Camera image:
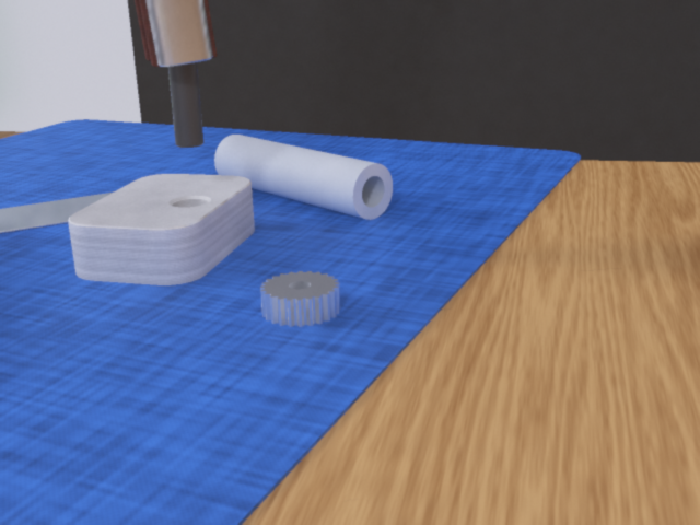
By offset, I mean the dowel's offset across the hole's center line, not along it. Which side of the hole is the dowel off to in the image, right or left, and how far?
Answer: Right, 1.9 mm
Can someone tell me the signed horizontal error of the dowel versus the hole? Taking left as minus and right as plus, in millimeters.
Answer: +1.9 mm
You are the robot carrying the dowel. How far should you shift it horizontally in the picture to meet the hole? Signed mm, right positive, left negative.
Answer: -1.9 mm
